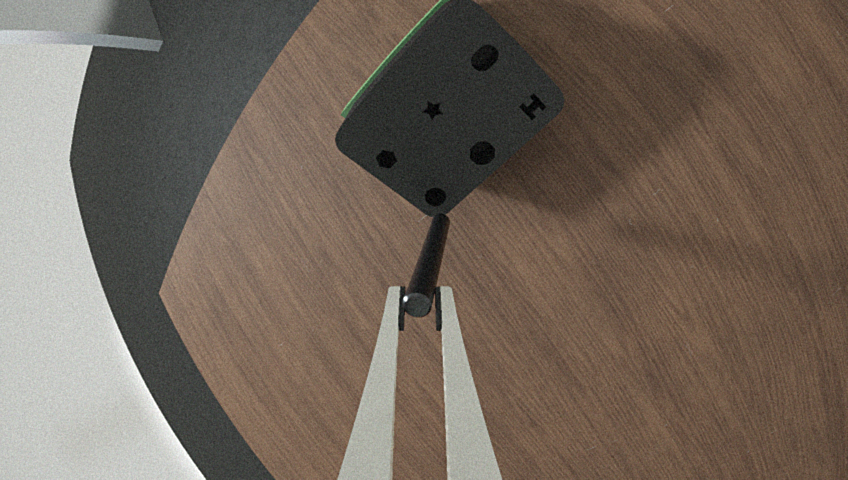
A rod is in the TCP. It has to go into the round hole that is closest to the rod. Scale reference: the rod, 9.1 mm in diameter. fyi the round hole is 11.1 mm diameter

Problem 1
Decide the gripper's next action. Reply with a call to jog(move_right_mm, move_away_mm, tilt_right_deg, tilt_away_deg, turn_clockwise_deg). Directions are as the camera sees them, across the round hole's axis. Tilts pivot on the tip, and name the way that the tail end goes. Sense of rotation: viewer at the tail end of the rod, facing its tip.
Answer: jog(-1.9, -8.4, 7, 15, 0)
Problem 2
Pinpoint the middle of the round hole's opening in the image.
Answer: (435, 197)
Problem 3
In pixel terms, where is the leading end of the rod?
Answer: (441, 221)
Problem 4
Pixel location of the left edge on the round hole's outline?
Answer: (424, 197)
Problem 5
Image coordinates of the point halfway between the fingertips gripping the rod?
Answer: (420, 290)
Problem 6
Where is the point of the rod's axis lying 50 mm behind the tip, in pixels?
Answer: (428, 267)
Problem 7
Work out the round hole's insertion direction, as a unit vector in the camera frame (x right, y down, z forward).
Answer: [0.00, -0.61, 0.79]
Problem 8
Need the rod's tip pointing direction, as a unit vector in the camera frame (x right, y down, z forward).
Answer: [0.14, -0.38, 0.91]
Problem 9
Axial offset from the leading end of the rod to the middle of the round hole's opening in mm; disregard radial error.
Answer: 10.0 mm
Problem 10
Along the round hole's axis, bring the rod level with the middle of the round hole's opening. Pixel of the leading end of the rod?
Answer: (440, 210)
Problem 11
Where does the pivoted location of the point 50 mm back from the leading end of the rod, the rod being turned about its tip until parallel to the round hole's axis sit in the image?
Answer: (446, 294)
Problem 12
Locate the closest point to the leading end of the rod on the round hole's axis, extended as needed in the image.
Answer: (436, 207)
